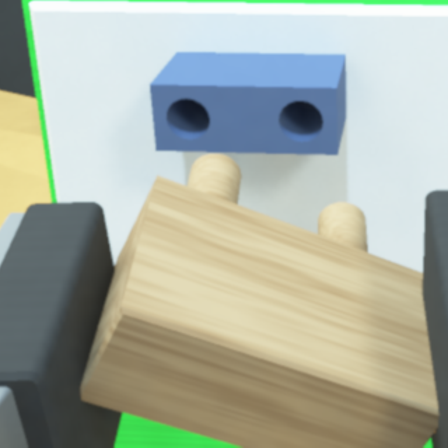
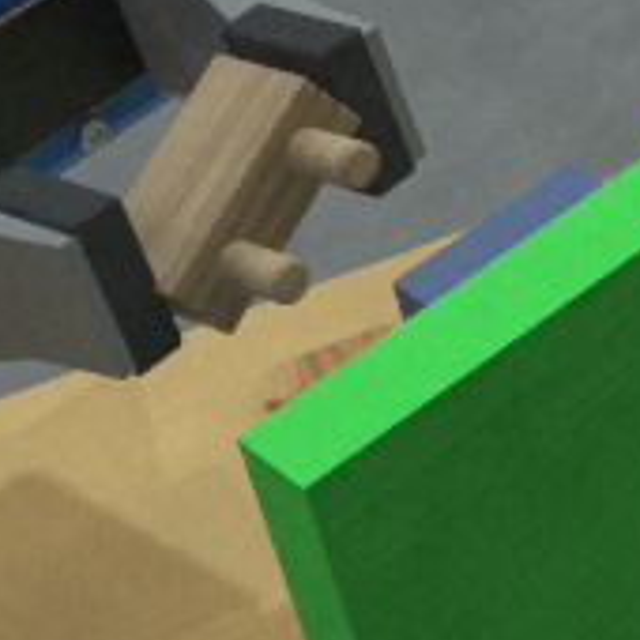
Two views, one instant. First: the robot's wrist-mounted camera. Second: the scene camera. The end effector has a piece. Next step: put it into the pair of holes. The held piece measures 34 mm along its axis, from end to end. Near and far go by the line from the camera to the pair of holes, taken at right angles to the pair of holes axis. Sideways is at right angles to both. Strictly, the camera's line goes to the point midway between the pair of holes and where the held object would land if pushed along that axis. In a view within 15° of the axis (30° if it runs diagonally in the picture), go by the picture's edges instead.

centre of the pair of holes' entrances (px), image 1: [244, 120]
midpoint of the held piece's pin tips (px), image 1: [280, 195]
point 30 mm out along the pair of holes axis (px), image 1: [196, 216]
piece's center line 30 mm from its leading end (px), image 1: [268, 379]
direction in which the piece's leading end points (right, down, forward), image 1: [-0.04, -0.48, 0.87]
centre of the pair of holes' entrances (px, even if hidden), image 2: [491, 253]
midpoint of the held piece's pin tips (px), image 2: [328, 224]
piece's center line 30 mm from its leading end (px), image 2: [195, 182]
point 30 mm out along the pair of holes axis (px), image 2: [359, 168]
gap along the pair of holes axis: 23.8 mm
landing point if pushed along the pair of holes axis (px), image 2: [433, 294]
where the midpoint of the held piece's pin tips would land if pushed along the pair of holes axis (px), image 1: [304, 122]
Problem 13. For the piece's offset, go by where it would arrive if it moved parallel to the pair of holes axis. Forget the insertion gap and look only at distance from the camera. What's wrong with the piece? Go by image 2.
Too close to the camera.
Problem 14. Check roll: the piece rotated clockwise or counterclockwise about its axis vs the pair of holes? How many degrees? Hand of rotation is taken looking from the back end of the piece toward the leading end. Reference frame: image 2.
clockwise, 27.6°
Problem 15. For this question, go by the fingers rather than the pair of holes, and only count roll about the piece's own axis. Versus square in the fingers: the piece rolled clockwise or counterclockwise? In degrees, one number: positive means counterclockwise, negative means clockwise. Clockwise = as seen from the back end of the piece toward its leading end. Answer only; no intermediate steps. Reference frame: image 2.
-27.6
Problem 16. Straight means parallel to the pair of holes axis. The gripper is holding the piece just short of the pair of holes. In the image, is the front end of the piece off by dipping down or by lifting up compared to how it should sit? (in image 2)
up
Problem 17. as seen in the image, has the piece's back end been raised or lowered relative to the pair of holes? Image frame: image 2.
it's been lowered.
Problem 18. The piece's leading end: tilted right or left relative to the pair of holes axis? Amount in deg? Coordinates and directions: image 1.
left, 9.3°
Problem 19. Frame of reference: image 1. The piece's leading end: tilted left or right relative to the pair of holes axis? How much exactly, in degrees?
left, 9.3°
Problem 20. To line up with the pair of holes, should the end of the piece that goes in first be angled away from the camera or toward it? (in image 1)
away
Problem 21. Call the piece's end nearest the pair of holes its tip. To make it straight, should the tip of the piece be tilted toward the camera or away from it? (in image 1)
The tip should be tilted 6.0° away from the camera.
